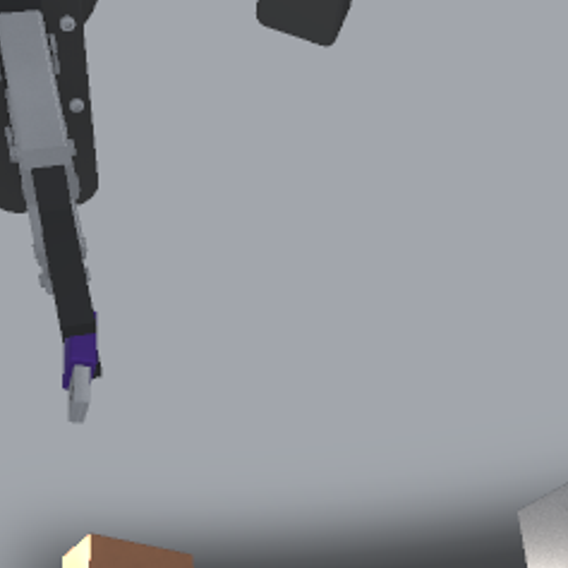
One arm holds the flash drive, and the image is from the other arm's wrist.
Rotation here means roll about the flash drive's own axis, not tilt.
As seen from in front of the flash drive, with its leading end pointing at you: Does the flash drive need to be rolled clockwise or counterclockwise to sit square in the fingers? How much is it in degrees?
Counterclockwise, 13°
